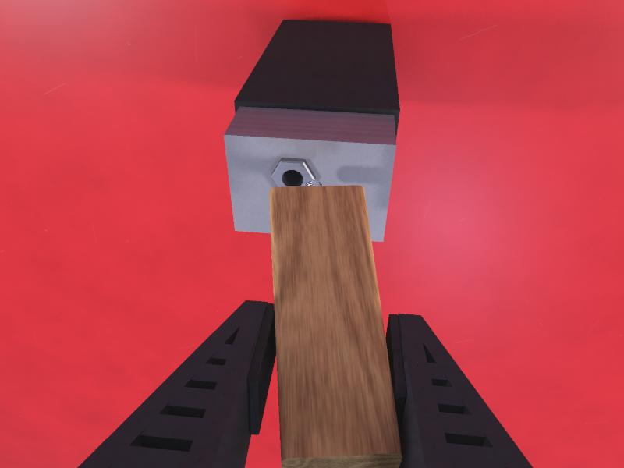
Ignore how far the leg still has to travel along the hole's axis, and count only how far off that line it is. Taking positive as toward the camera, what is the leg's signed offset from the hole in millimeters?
+2.7 mm
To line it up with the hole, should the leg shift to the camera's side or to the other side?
the other side
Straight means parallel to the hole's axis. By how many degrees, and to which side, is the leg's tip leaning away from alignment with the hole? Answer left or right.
9 degrees, left
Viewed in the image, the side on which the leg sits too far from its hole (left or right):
Right
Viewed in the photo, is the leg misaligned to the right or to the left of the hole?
Right
